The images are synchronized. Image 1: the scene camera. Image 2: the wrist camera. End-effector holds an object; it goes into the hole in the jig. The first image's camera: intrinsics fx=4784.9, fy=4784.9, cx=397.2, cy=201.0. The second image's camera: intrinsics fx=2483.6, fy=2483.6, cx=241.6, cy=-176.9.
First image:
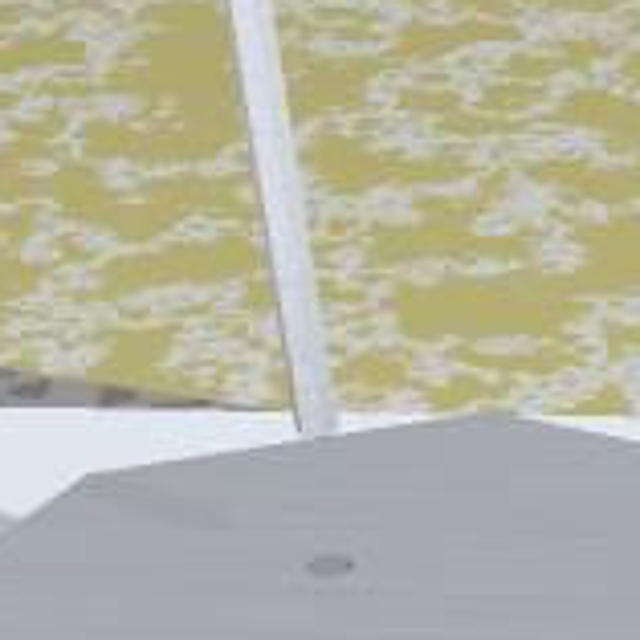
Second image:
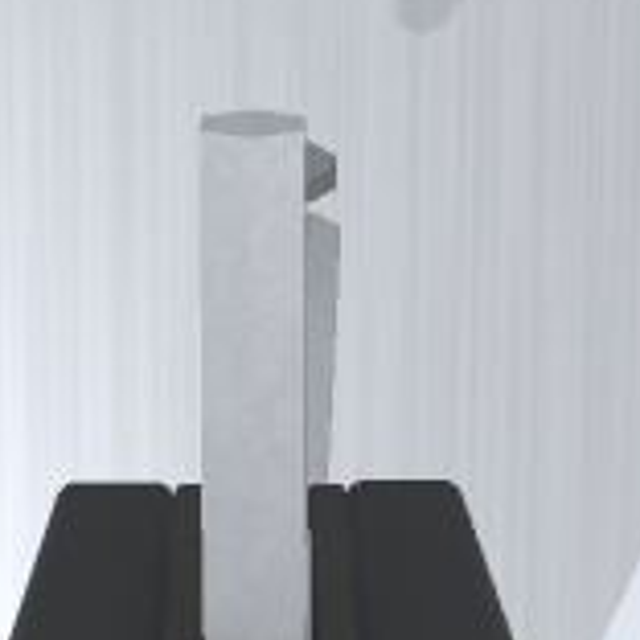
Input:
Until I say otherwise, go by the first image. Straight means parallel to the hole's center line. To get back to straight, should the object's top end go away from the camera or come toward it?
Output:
Away
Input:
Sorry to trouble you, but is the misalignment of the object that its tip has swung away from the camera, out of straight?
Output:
Yes
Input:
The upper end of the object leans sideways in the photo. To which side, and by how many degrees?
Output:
Left, 4°
